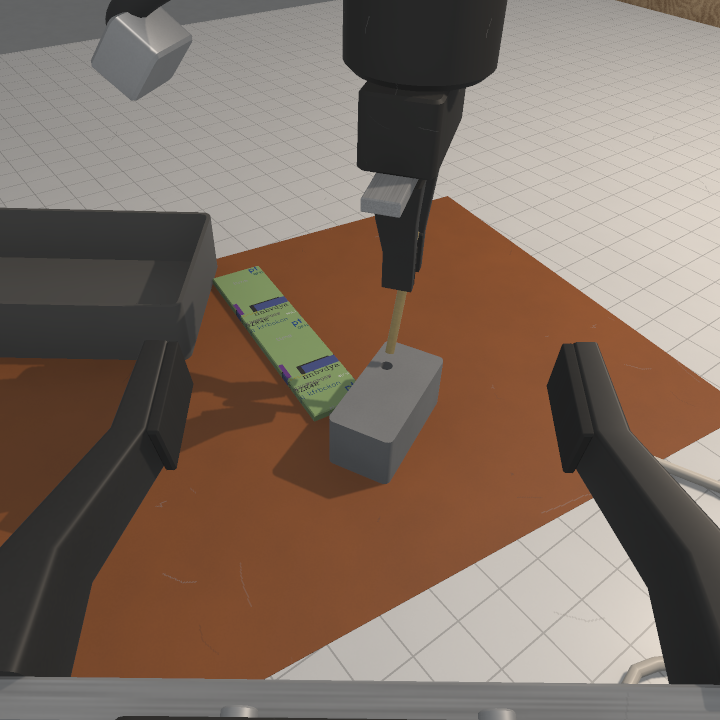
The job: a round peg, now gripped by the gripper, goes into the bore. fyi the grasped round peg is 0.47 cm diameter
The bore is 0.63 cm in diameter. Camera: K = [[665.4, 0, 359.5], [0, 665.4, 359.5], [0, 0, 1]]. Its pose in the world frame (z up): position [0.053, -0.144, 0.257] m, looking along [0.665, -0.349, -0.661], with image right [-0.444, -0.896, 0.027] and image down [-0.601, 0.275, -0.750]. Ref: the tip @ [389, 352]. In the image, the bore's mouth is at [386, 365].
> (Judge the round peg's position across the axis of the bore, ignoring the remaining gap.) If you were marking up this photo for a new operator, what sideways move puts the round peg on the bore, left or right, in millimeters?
Left, 1.1 mm
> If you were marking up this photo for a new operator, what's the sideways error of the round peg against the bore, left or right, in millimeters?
Right, 1.1 mm
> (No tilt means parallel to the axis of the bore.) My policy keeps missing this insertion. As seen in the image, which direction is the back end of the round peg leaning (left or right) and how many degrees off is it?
Right, 7 degrees
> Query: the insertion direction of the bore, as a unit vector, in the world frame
[0.00, 0.00, -1.00]
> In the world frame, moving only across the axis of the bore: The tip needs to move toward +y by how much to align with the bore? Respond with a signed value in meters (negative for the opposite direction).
+0.0021
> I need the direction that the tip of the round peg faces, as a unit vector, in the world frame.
[-0.20, 0.26, -0.95]
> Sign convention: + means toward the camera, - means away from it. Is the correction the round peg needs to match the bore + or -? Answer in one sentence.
The correction is +.
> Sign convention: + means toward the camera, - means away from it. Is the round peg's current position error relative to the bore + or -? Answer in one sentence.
The error is -.
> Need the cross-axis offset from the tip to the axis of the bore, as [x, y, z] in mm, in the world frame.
[-1.4, 2.1, 0.0]
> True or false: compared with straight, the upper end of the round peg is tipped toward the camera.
False
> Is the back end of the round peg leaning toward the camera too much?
No
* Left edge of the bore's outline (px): [380, 365]
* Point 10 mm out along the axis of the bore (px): [387, 350]
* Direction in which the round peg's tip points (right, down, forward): [-0.17, 0.90, 0.41]
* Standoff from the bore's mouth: 0.0073 m
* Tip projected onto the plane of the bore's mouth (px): [388, 362]
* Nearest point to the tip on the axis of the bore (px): [387, 355]
